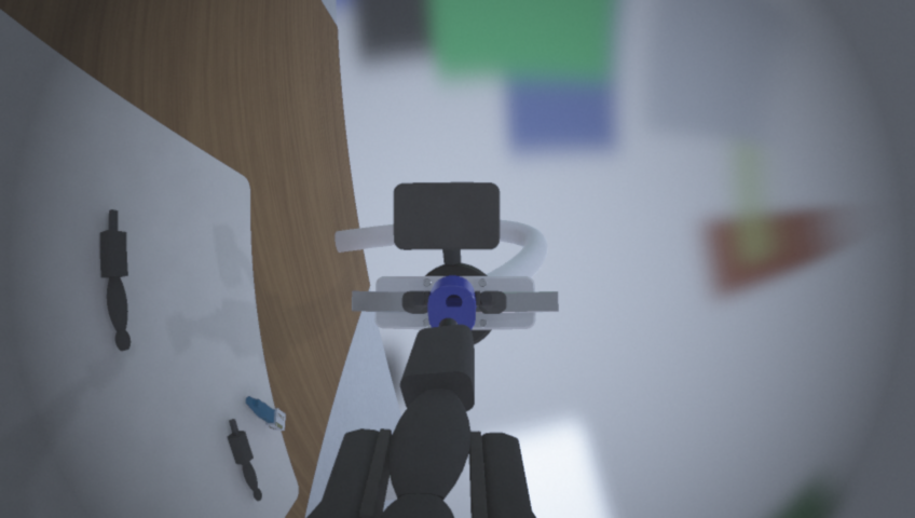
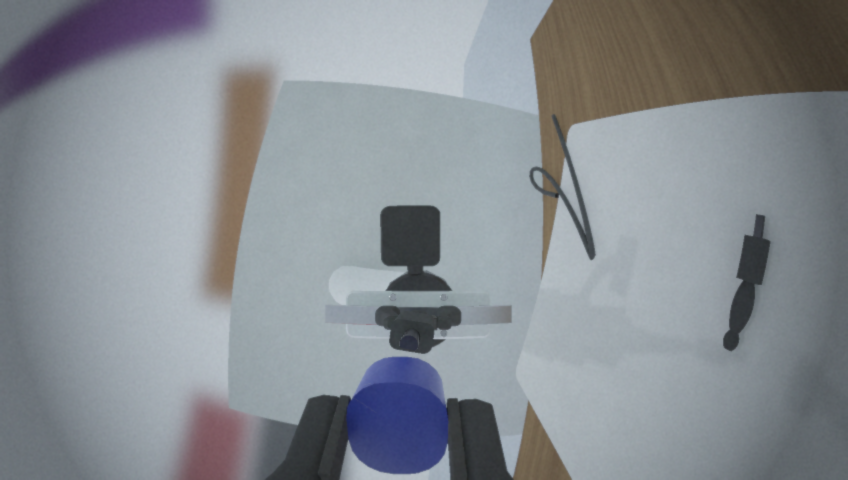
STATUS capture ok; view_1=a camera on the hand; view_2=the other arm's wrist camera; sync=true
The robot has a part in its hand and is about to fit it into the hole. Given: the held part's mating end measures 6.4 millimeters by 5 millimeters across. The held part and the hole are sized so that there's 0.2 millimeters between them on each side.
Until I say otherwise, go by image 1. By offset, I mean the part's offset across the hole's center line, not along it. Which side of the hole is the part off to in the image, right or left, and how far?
Left, 1.2 mm
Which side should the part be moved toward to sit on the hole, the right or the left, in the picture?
right
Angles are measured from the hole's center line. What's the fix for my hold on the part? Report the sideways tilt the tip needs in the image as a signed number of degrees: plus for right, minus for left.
-1.7°
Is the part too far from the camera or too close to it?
Too close to the camera, by 1.4 mm.
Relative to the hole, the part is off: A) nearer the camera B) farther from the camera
A
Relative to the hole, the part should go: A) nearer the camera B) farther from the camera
B
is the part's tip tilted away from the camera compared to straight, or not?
no
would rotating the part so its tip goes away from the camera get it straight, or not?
yes
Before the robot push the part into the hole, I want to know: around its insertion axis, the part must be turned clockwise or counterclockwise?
Clockwise
